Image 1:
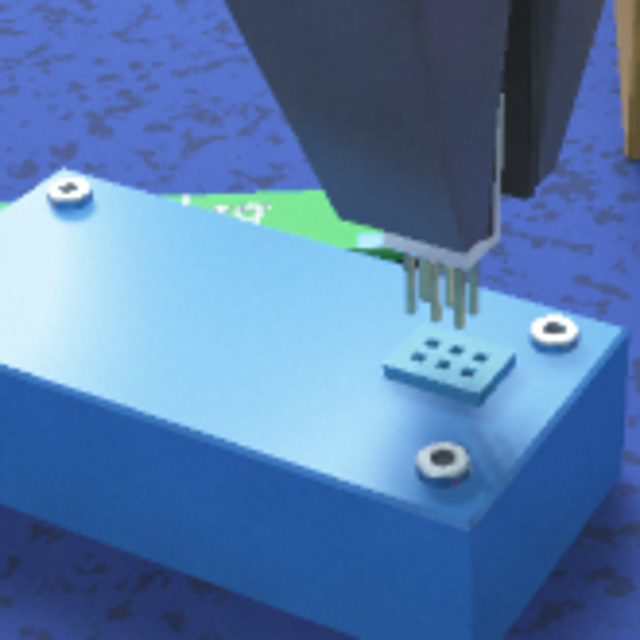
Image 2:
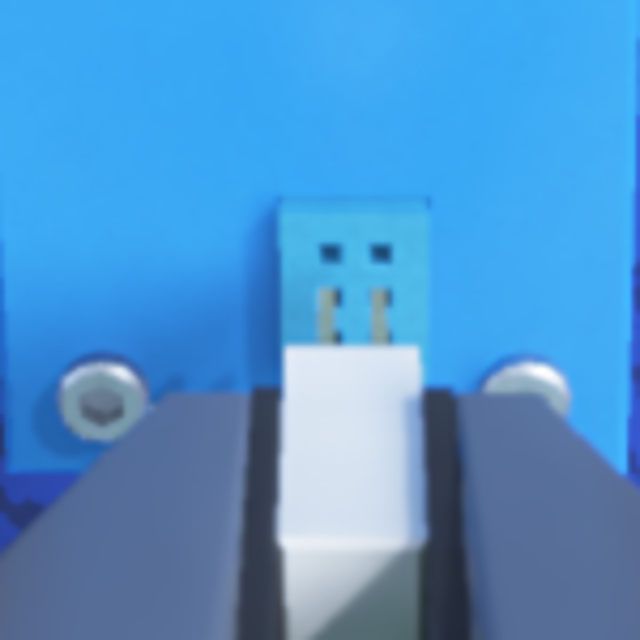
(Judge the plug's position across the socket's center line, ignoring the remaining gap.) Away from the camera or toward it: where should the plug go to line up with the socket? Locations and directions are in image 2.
Away from it
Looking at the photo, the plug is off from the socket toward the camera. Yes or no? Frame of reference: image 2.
Yes
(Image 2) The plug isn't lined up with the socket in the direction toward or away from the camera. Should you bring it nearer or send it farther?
Farther
